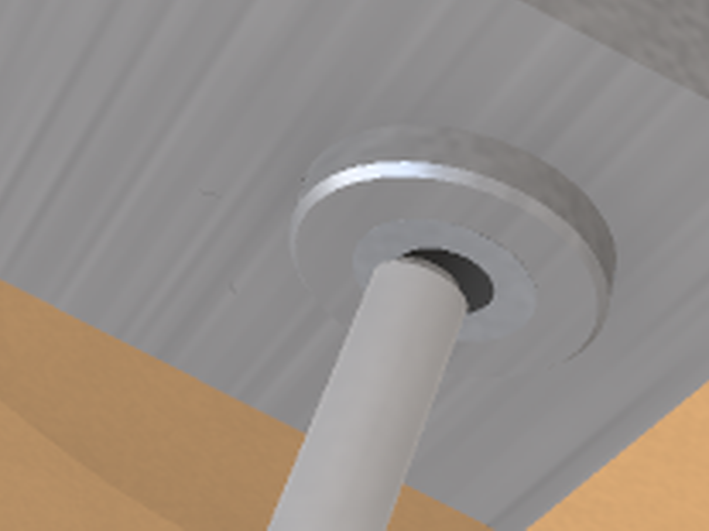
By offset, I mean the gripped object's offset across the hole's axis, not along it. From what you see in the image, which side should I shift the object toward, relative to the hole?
The right
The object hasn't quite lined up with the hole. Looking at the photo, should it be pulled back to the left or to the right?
It should be pulled back to the right.
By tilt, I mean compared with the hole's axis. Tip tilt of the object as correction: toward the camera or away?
As correction, the tip should be tilted 9° away from the camera.
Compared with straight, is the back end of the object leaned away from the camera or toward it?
Away from the camera
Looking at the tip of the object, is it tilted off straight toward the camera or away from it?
Toward
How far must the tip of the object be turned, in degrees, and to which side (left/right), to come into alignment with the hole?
6 degrees, left
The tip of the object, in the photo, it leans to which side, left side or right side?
right
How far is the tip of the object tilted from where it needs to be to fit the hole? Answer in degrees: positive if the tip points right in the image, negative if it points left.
+6°
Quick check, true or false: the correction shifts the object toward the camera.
False
